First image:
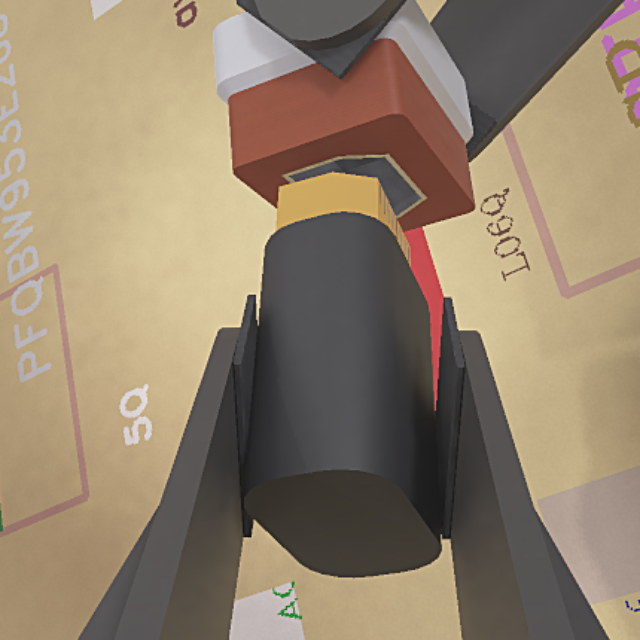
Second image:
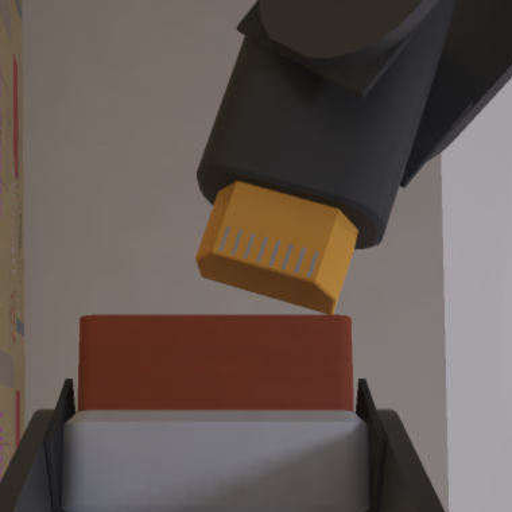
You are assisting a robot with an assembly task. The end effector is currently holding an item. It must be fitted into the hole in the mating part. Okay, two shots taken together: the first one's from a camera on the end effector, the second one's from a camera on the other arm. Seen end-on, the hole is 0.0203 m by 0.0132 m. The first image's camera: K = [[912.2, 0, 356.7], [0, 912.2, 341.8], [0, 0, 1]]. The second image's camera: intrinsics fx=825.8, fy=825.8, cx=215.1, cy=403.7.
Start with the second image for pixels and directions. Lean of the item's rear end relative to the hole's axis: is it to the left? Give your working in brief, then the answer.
Tip at (264,283)
20 mm back along its center line: (309,149)
If it were straight, that would be at (263,144)
The difference has a component of 46.1 px to the right
At about 7.27 px/mm, that's 46.1 / 7.27 = 6.3 mm
Its rear end leans asin(6.3 / 20) = 18° that way, so its tip points to the left
Answer: No
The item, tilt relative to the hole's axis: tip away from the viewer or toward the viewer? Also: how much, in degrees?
Away, 1°
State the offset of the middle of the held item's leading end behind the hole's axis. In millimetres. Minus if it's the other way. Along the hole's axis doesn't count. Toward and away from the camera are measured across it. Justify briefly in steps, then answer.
The second image: tip at (264,283), hole at (215,341)
The first image: tip at (350,223), hole at (362,191)
Let g be the gap along the axis, d the offset away from the second image's camera, and s the offset to the right in the second image
s ≈ 6.6 mm
In the second image it looks 7.8 mm out along the axis: 0.97 g - 0.24 d + 0.01 s = 7.8
In the first image it looks -2.1 mm across the axis (right is positive): -0.94 d - 0.33 s = -2.1
Solving: g = 8.0 mm, d = -0.1 mm
Answer: -0.1
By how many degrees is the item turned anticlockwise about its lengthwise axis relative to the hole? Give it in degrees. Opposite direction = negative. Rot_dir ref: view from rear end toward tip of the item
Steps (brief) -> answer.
Across its tip, its midline runs from (195,262) to (335,303)
Matched to the hole, that would run from (195,260) to (334,305)
So it's rolled about 5° clockwise
Answer: -5
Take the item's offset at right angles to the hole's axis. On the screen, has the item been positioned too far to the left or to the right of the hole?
It has been positioned too far to the right.
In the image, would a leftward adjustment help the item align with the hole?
Yes
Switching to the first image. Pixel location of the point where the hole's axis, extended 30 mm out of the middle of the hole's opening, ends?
(385,389)
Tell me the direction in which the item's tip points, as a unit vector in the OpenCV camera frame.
[0.00, -0.80, 0.59]
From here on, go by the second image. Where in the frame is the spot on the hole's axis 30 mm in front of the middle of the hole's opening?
(215,131)
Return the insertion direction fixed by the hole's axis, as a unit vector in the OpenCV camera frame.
[0.00, 0.99, -0.17]
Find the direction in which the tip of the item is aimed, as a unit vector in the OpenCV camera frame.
[-0.32, 0.94, -0.13]
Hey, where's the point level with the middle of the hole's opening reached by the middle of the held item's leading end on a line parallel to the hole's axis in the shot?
(265,340)
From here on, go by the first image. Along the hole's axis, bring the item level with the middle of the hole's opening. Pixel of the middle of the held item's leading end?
(344,172)
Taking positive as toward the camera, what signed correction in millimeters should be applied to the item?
-6.2 mm
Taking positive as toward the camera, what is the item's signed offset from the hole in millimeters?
+6.2 mm
